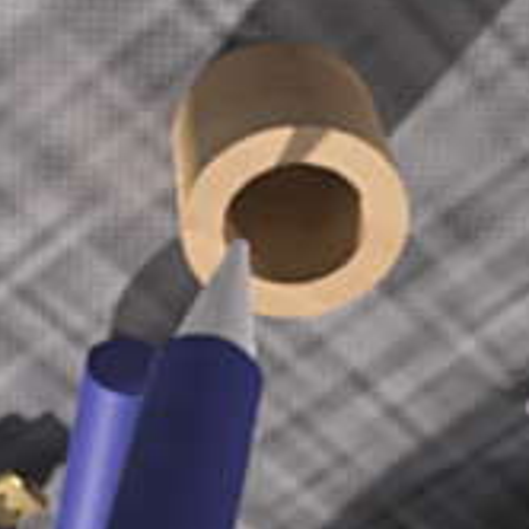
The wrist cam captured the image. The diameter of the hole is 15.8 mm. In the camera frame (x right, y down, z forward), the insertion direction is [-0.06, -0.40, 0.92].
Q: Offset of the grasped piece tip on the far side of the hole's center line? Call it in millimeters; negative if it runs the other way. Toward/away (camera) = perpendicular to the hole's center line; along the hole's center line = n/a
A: -1.1
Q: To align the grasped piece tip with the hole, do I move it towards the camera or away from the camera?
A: away
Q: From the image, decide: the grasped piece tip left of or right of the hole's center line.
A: left
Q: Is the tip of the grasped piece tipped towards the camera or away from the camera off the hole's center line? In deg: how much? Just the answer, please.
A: 7° towards
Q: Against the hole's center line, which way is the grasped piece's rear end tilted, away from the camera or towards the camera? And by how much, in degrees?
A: 7° away
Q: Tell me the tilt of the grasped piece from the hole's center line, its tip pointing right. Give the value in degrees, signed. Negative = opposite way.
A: 16
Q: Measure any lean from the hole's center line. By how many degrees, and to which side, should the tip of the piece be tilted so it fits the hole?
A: 16° to the left
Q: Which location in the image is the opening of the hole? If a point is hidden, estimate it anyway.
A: (295, 225)
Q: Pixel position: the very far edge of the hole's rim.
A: (305, 283)
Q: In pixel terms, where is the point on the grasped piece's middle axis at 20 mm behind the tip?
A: (201, 400)
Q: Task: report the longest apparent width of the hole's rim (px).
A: 147
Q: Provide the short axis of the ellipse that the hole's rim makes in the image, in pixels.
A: 121
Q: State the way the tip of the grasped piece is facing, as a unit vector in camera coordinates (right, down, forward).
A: [0.21, -0.53, 0.82]
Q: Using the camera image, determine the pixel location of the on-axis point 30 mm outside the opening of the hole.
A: (340, 430)
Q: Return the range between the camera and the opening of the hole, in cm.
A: 14.0 cm
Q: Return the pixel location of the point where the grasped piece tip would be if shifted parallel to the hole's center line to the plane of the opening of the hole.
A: (237, 226)
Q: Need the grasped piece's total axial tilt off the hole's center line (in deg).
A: 18
